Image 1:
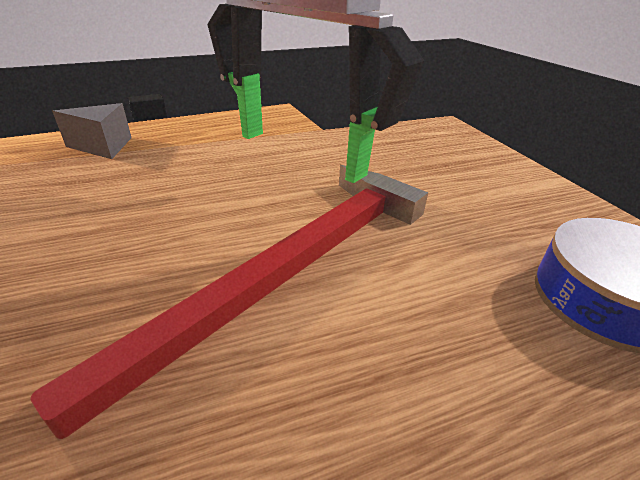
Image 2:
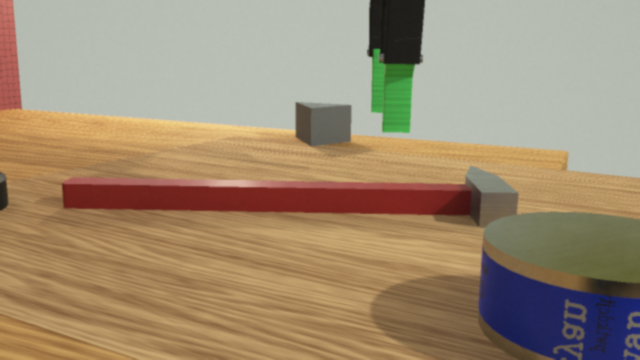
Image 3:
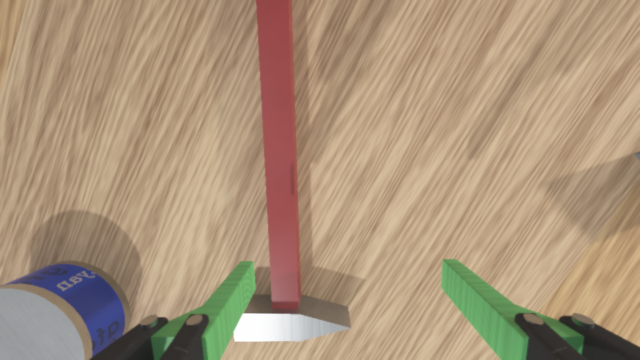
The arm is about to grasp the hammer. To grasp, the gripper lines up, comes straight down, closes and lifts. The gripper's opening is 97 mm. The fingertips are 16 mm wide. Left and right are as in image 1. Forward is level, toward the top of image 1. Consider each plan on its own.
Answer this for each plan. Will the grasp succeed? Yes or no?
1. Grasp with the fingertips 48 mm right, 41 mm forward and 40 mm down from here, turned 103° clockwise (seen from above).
Yes
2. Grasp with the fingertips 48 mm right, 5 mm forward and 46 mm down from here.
Yes
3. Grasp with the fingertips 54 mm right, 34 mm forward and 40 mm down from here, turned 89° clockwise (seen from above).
Yes
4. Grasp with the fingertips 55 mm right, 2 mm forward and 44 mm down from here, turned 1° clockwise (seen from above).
Yes
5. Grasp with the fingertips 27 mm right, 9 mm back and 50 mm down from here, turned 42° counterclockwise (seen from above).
No
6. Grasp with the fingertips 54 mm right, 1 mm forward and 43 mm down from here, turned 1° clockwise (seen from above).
Yes
